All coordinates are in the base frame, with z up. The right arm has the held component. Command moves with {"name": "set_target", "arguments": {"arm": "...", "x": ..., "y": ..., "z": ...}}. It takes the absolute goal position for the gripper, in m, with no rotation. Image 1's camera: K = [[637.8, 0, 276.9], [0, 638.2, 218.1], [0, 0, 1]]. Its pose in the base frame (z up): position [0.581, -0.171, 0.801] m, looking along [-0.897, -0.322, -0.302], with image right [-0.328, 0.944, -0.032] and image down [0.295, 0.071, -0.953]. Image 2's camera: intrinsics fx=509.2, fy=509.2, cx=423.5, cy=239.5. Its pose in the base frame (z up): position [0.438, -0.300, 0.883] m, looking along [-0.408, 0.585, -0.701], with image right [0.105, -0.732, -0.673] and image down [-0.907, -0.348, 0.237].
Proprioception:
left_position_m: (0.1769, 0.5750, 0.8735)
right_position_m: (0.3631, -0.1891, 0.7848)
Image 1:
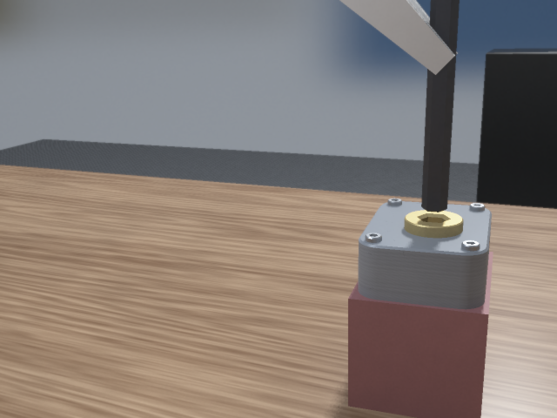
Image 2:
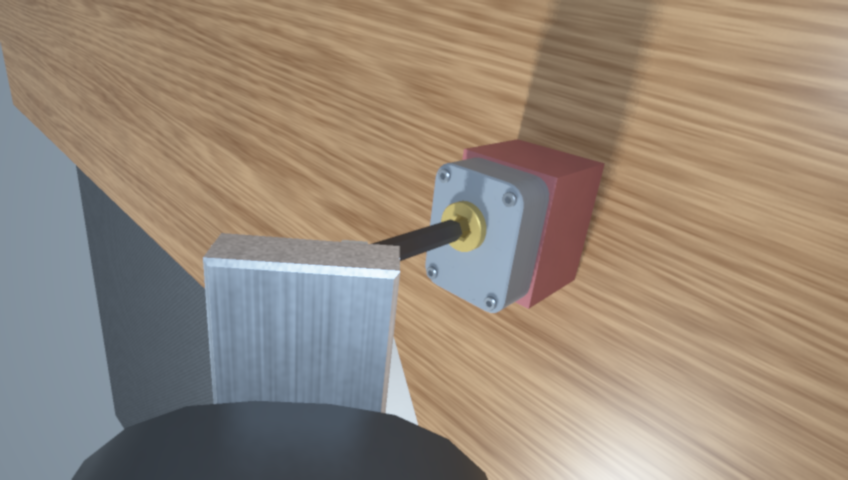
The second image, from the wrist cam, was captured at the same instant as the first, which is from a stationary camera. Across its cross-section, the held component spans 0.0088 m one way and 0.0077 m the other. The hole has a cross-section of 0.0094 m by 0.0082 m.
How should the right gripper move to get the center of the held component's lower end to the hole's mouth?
{"name": "set_target", "arguments": {"arm": "right", "x": 0.3632, "y": -0.1891, "z": 0.7816}}
